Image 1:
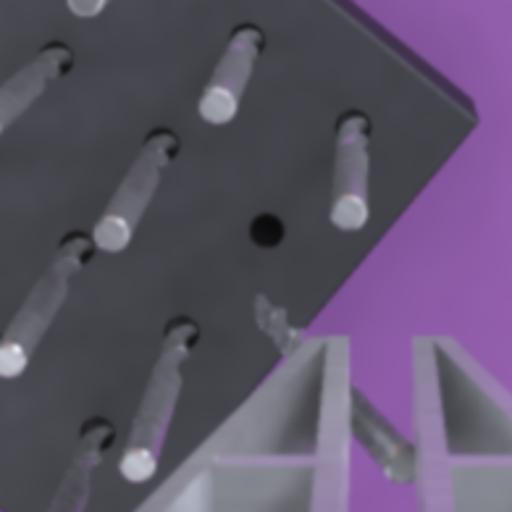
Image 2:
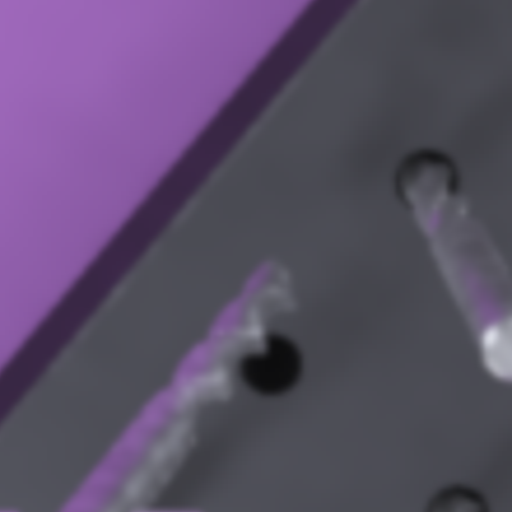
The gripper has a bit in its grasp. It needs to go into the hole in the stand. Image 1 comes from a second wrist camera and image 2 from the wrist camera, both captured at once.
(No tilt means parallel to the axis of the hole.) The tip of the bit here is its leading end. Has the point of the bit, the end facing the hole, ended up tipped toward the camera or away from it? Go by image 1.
Away from it

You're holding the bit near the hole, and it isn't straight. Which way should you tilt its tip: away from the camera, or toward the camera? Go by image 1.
toward

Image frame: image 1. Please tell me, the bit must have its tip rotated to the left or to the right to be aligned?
To the right.

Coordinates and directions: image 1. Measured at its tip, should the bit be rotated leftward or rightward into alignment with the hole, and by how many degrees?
Rightward, 16°

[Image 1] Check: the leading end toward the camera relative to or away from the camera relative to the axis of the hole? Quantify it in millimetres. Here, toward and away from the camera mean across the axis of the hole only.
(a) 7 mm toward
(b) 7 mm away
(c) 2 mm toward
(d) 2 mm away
b

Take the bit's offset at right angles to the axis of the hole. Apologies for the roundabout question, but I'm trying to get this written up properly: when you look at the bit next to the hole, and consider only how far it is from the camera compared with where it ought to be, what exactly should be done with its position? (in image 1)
Move it closer to the camera

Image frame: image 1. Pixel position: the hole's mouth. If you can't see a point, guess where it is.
[266, 230]

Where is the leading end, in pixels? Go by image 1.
[263, 307]

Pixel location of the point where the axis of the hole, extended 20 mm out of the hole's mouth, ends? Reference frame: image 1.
[254, 285]

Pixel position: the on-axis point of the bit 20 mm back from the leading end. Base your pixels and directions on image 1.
[311, 362]

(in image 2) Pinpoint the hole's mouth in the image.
[271, 364]

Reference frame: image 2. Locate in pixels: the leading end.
[279, 283]

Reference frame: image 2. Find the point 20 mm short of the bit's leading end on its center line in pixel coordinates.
[195, 393]

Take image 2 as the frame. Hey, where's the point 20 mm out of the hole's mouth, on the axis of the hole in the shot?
[296, 469]

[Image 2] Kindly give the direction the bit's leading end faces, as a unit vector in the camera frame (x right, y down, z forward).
[0.33, -0.11, 0.94]

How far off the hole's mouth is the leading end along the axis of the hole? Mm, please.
6 mm

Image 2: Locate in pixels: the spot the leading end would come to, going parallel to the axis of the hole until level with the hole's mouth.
[272, 257]

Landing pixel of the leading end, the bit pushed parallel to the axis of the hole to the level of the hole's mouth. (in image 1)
[266, 290]
